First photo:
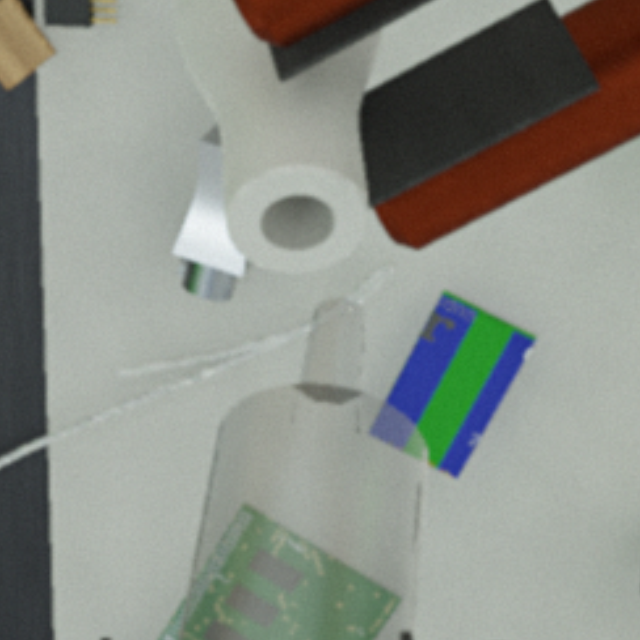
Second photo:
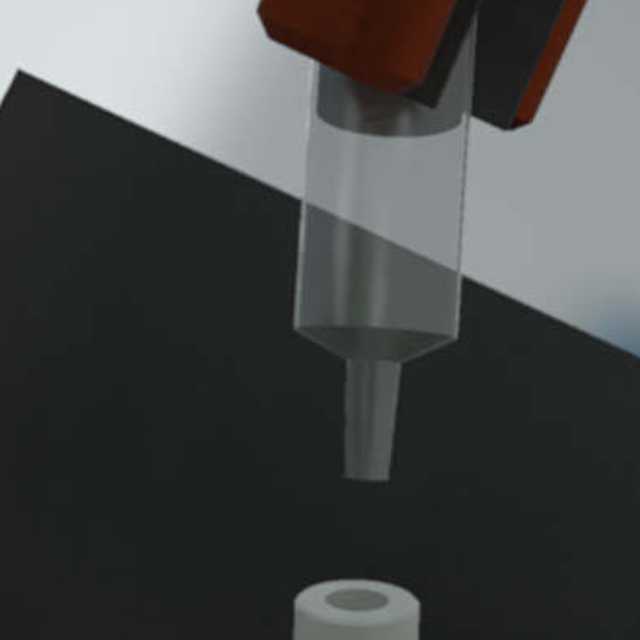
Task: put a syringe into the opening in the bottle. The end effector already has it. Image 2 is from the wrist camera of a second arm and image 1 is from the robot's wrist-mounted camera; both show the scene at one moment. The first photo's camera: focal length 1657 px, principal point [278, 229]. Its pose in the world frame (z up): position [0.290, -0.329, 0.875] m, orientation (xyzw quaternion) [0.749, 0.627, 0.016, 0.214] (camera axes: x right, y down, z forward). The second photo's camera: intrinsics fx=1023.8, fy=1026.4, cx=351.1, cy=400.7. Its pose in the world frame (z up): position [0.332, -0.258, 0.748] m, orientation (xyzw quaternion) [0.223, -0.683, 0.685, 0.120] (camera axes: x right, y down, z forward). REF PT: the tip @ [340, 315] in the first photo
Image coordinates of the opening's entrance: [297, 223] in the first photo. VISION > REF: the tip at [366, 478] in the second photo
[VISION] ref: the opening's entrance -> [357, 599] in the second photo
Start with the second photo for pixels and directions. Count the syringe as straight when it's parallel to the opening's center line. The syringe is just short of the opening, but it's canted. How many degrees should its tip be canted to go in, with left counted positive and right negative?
-2°
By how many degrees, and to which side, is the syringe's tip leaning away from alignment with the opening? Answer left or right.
2 degrees, left
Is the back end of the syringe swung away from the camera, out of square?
Yes
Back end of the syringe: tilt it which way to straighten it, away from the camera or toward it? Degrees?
Toward the camera, 10°
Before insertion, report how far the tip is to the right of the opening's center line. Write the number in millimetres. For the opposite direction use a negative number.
+1
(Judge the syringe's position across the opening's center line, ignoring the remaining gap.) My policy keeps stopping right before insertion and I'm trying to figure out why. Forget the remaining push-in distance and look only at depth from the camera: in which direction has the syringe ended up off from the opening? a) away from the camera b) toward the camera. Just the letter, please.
b
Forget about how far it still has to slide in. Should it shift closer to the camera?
No
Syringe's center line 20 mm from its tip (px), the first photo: [316, 490]
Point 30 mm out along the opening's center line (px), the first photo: [318, 454]
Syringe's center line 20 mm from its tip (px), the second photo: [377, 298]
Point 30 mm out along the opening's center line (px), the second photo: [363, 342]
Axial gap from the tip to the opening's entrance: 15 mm
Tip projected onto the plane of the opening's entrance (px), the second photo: [362, 610]
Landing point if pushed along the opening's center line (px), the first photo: [328, 206]
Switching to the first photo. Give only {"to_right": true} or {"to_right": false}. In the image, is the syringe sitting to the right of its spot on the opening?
{"to_right": true}
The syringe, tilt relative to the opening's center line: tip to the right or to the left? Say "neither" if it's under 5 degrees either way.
Right
